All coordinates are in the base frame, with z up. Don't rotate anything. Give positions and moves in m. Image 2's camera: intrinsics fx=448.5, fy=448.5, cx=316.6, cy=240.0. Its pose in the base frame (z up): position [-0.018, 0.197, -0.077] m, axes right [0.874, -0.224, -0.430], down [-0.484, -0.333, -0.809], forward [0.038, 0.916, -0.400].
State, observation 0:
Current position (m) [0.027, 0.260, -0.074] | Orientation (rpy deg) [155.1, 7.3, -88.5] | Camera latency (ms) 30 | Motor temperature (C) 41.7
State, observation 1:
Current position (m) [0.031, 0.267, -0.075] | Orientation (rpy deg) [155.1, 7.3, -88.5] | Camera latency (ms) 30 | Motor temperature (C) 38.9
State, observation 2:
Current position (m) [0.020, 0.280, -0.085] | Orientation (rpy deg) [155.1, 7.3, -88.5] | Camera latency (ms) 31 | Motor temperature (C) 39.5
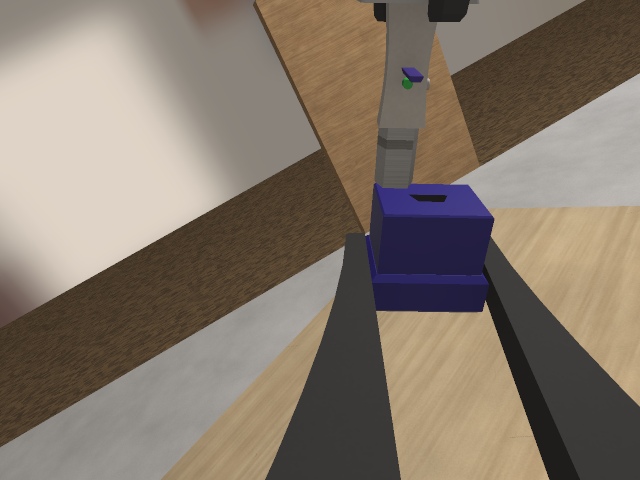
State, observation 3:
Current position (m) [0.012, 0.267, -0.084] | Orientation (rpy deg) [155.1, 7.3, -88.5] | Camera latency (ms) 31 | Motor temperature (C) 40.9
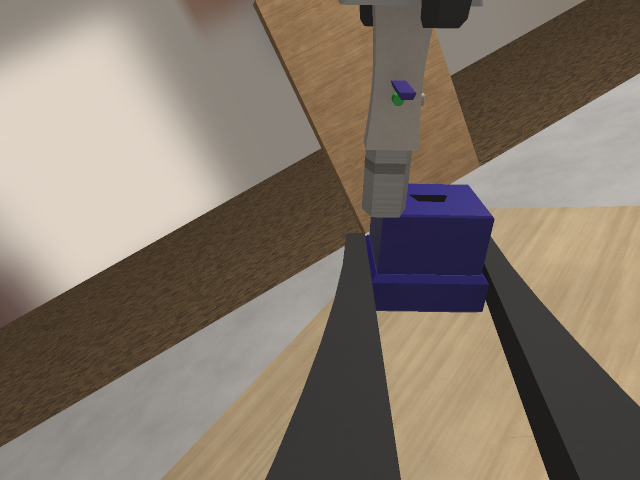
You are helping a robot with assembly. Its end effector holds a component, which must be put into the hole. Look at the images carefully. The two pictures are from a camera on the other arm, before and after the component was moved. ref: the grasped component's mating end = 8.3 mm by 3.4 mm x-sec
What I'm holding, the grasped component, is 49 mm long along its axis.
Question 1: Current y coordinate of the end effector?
0.267 m

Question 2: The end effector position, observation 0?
[0.027, 0.260, -0.074]

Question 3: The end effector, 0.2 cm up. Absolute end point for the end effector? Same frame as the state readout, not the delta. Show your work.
Now at [0.012, 0.267, -0.084]
Move by [0.000, 0.000, 0.002]
x: 0.012 + 0.000 = 0.012
y: 0.267 + 0.000 = 0.267
z: -0.084 + 0.002 = -0.082
=> [0.012, 0.267, -0.082]
